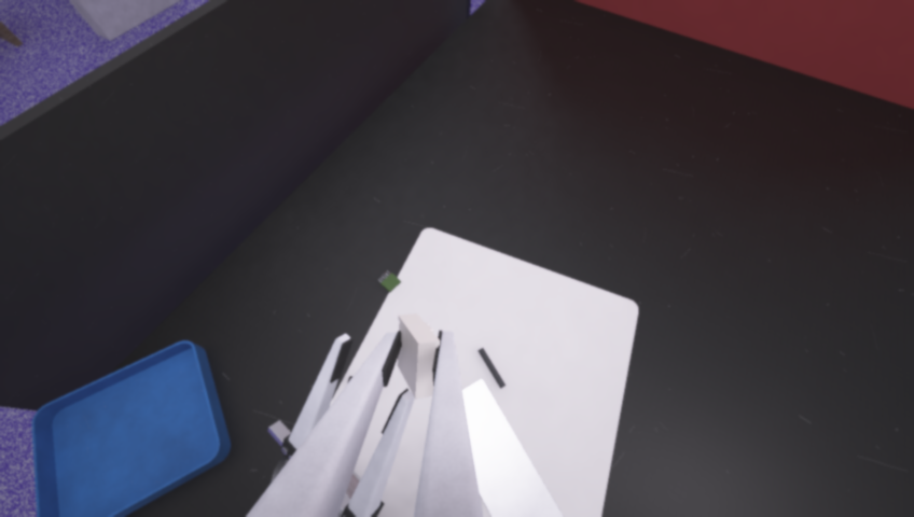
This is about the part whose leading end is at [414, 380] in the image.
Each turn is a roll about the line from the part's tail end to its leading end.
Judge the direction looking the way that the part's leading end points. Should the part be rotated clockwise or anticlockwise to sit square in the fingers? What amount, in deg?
clockwise, 26°
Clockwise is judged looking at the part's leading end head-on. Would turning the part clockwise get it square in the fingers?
no
